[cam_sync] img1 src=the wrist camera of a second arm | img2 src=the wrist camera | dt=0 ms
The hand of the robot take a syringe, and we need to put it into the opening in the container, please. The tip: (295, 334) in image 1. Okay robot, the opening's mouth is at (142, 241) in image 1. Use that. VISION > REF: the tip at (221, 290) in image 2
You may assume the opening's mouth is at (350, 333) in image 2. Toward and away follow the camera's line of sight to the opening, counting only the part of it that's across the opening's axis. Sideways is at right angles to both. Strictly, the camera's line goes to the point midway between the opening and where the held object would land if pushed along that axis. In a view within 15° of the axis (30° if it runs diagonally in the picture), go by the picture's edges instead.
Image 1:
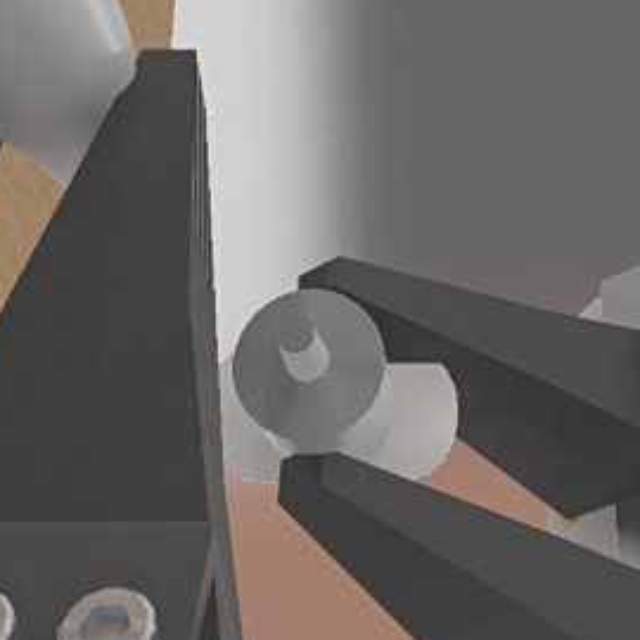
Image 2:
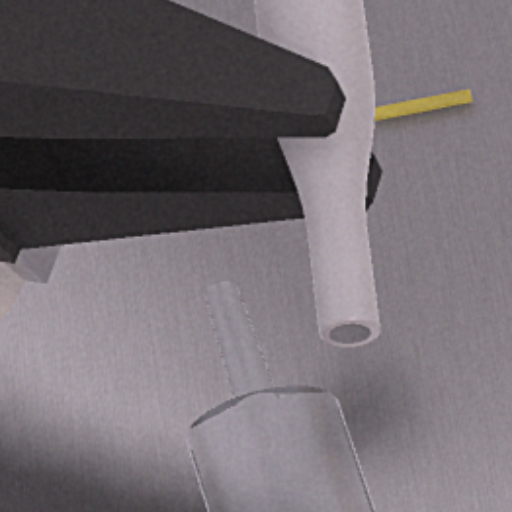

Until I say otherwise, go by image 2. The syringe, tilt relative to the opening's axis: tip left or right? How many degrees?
11° left
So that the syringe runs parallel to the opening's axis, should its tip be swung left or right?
right
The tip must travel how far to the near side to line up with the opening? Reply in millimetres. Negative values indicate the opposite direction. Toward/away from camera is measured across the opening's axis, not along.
-15.1
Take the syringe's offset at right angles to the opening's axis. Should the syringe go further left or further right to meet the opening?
right
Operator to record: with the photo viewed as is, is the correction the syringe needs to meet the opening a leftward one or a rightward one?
Rightward
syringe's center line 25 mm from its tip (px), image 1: (312, 370)
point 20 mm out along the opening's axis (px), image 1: (176, 305)
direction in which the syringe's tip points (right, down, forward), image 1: [0.06, -0.37, -0.93]
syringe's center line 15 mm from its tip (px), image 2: (253, 390)
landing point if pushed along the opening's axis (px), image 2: (220, 286)
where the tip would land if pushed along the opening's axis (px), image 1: (294, 332)
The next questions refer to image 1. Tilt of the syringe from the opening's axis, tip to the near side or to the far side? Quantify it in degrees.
11° to the near side
